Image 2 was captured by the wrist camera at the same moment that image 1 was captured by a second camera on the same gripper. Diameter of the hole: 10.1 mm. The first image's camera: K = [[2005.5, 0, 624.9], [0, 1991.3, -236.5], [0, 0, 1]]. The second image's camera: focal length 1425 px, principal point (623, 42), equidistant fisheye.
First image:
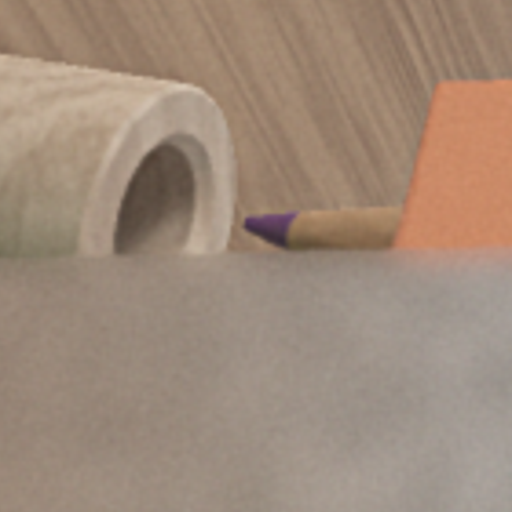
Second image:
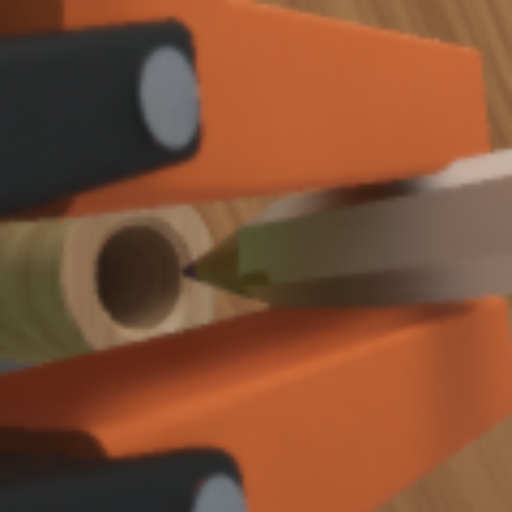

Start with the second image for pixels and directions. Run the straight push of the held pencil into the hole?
No. Swing the held pencil's back end 4° down in the image and 8° farther from the camera, pivoting on its leading end. Shift the held pencil 0.5 mm down in the image and 0.9 mm closer to the camera. Then slide it straight in.
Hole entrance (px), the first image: (165, 222)
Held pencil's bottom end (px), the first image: (248, 223)
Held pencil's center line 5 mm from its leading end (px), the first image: (310, 236)
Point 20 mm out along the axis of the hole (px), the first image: (441, 275)
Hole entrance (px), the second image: (144, 277)
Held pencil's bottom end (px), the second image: (186, 272)
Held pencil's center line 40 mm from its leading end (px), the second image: (455, 231)
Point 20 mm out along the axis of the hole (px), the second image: (276, 277)
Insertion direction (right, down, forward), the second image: [-0.80, 0.12, 0.59]
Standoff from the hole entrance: 5.7 mm
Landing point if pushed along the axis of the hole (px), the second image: (152, 272)
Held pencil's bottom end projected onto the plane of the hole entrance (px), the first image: (173, 209)
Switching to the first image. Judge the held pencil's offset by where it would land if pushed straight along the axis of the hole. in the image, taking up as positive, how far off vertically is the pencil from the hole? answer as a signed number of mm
+0.9 mm
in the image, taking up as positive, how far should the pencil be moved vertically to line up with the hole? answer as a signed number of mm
-0.9 mm
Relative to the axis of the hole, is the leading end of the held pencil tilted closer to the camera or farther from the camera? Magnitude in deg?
Farther, 8°
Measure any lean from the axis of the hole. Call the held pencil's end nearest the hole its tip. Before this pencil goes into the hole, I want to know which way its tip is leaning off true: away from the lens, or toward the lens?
Away from the lens
